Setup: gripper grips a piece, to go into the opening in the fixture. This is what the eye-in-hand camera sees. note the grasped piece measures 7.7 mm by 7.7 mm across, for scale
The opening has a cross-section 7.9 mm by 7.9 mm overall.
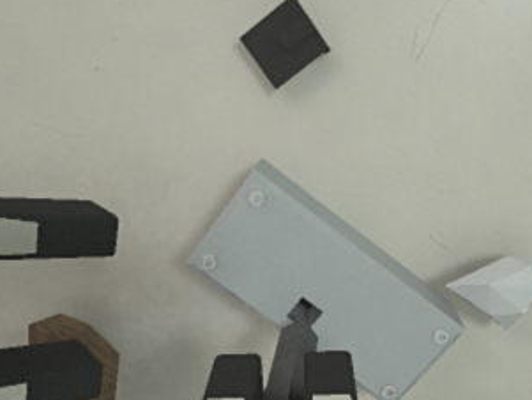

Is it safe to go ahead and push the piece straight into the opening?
Not yet. Tilt the piece's rear end 3° to the right and 4° nearer to the camera, pivoting on its tip. Roll it 21° anticlockwise, as seen from its rear end. Shift the piece 1 mm to the right and 3 mm nearer to the camera. Then slide it straight in.
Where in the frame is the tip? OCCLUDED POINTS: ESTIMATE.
x=300, y=332
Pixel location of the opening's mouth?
x=304, y=314
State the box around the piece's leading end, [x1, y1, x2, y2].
[281, 316, 318, 348]
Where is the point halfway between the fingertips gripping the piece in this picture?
x=284, y=385
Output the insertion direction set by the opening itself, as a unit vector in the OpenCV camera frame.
[0.04, -0.33, 0.94]
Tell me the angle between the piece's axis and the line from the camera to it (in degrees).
28
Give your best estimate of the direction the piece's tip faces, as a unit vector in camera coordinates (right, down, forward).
[0.09, -0.40, 0.91]
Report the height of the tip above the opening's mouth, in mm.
6
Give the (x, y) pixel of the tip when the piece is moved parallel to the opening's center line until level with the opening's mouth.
x=300, y=324
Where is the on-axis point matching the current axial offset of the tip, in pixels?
x=304, y=322
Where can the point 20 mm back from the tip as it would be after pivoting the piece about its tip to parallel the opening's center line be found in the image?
x=296, y=365
